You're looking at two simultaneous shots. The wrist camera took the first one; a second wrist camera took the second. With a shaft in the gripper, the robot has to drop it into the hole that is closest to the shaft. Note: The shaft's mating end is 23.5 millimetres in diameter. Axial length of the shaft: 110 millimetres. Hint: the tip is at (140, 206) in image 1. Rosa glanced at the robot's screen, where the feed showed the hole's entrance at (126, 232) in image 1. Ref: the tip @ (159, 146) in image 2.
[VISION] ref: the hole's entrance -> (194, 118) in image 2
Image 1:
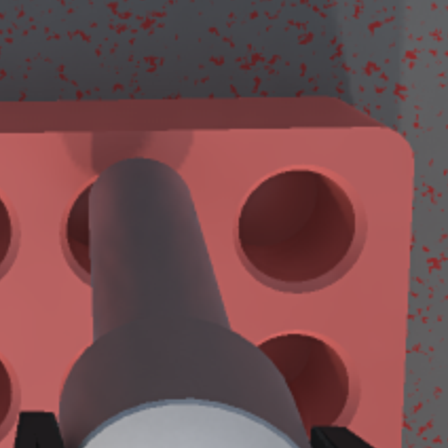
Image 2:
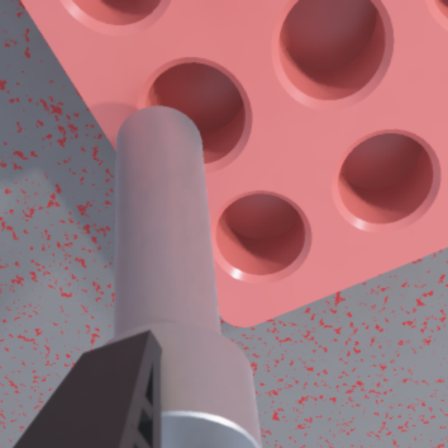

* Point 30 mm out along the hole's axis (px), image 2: (187, 166)
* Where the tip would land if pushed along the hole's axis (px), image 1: (130, 192)

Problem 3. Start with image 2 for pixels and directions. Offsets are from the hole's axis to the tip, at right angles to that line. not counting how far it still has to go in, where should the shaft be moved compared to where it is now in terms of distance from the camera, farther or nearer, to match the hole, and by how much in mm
nearer, 5.9 mm

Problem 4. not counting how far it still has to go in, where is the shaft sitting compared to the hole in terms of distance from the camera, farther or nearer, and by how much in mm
farther, 5.9 mm
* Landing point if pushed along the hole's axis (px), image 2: (162, 131)
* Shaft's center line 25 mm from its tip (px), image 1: (147, 251)
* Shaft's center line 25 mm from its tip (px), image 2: (162, 201)

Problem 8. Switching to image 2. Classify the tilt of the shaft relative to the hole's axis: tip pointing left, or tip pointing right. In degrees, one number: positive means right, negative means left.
-8
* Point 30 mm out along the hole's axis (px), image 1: (158, 284)

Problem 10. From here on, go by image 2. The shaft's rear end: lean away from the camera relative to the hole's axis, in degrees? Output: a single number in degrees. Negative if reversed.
7

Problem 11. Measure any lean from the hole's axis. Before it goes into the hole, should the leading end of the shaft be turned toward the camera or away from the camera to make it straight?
away

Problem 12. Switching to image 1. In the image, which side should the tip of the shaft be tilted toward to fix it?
Left

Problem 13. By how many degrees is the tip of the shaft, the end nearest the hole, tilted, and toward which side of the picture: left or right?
10° to the right
